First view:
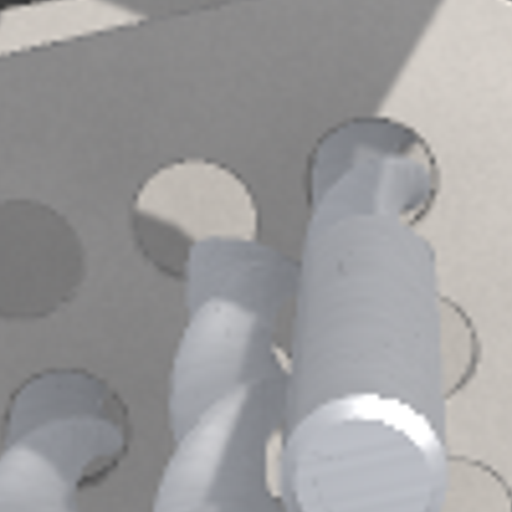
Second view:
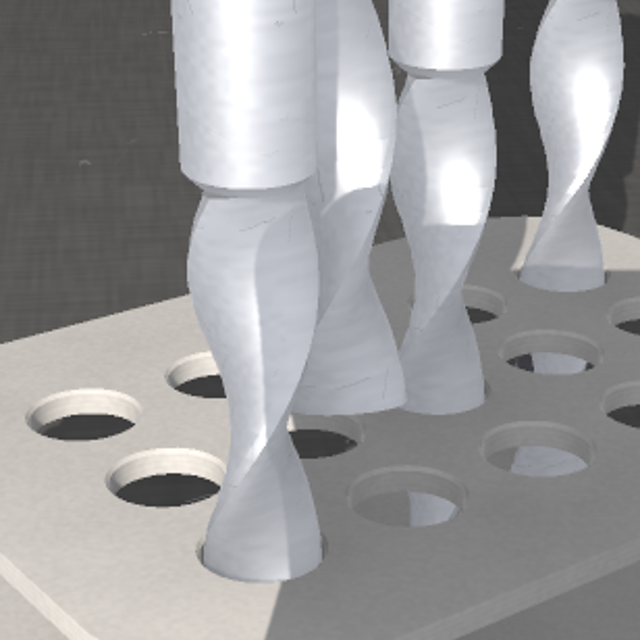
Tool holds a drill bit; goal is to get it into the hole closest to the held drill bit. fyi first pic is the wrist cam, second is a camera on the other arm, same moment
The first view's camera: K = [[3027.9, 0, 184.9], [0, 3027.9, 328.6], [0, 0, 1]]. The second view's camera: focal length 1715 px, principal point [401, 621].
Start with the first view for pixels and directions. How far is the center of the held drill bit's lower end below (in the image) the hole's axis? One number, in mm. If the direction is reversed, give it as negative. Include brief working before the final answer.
Leading end at [248, 267], hole at [194, 222]
Gap along the axis ≈ 9.6 mm
Pushed straight in, it lands at [253, 240]
Its miss has a component of 16.5 px toward the bottom of the picture
Scale that way ≈ 10.82 px/mm
Offset = 16.5 / 10.82 = 1.5 mm
So: 1.5
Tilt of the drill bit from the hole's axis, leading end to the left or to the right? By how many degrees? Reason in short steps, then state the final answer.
Leading end at [248, 267]
50 mm back along its center line: [229, 501]
If it were straight, that would be at [216, 445]
The difference has a component of 12.9 px to the right
At about 14.06 px/mm, that's 12.9 / 14.06 = 0.9 mm
Its tail end leans asin(0.9 / 50) = 1° that way, so its leading end points to the left
So: Left, 1°
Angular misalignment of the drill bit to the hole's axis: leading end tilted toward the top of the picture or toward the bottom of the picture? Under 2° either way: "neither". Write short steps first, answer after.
Leading end at [248, 267]
50 mm back along its center line: [229, 501]
If it were straight, that would be at [216, 445]
The difference has a component of 56.9 px toward the bottom of the picture
At about 13.36 px/mm, that's 56.9 / 13.36 = 4.3 mm
Its tail end leans asin(4.3 / 50) = 5° that way, so its leading end points toward the top of the picture
So: Up
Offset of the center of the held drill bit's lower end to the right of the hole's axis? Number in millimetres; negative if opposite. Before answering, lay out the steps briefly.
Leading end at [248, 267], hole at [194, 222]
Gap along the axis ≈ 9.6 mm
Pushed straight in, it lands at [253, 240]
Its miss has a component of 59.3 px to the right
Scale that way ≈ 11.13 px/mm
Offset = 59.3 / 11.13 = 5.3 mm
So: 5.3
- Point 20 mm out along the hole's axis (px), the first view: [179, 279]
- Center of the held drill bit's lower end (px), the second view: [348, 404]
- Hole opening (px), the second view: [407, 495]
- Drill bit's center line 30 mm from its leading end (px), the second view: [329, 61]
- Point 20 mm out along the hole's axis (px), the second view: [411, 294]
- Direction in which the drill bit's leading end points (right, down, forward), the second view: [0.04, 0.87, 0.49]
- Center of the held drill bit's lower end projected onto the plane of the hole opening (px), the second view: [348, 498]
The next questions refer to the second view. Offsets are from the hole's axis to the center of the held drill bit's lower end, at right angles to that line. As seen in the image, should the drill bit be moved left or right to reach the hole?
Right
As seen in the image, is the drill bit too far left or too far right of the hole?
Too far left
